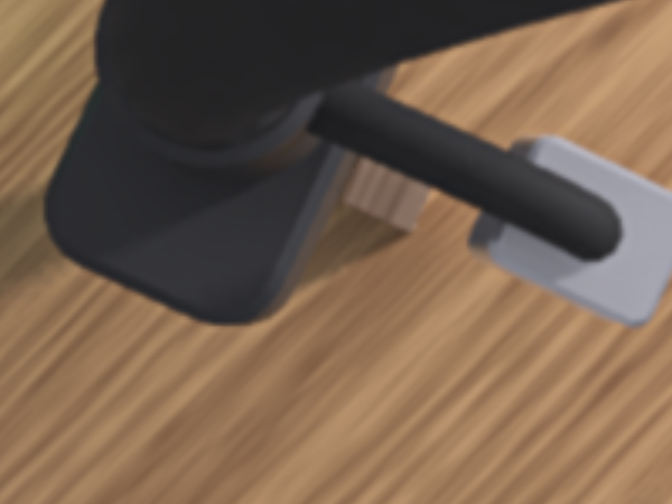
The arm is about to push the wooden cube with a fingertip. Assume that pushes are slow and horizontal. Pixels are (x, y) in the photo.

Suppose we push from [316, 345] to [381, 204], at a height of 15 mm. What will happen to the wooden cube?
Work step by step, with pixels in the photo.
In the photo, it goes mostly up.
The center of mass is at [392, 182].
The push's line passes through the center of mass.
Pushing up, through the center of mass, slides it with almost no turn.
Answer: It slides along with almost no turn.
